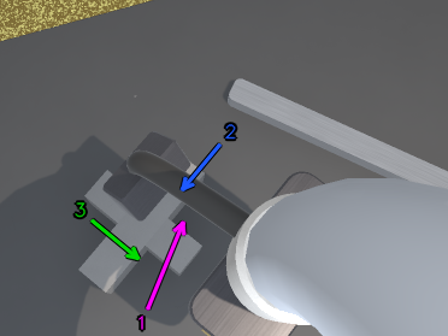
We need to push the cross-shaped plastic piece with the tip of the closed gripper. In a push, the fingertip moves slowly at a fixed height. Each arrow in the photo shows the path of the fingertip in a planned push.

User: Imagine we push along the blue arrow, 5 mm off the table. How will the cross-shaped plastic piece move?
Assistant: It slides along with almost no turn.
